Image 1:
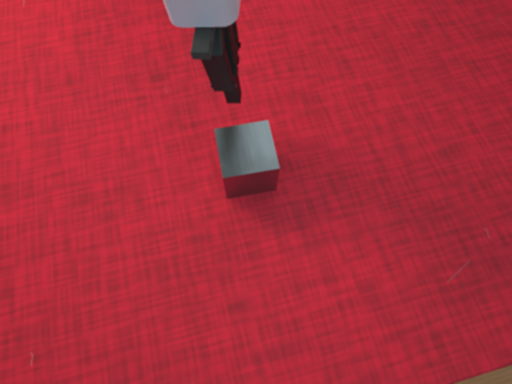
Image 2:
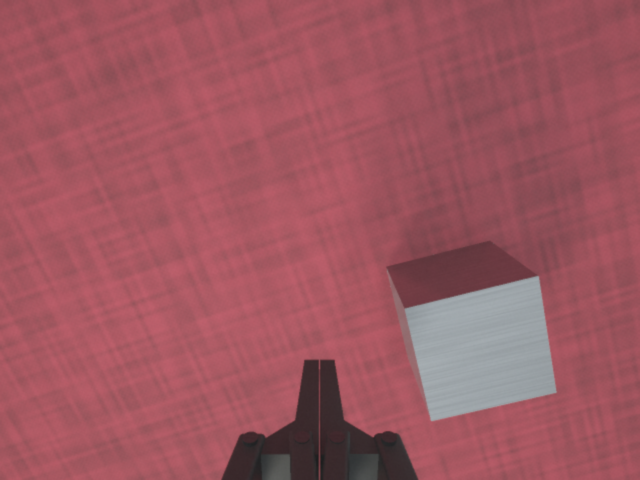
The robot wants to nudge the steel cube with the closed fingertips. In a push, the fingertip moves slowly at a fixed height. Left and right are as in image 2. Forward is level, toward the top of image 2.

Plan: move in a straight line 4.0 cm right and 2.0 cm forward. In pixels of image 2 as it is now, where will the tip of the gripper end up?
(426, 325)

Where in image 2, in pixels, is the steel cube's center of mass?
(462, 323)

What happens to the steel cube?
It slides, and turns clockwise by about 15° (seen from above).
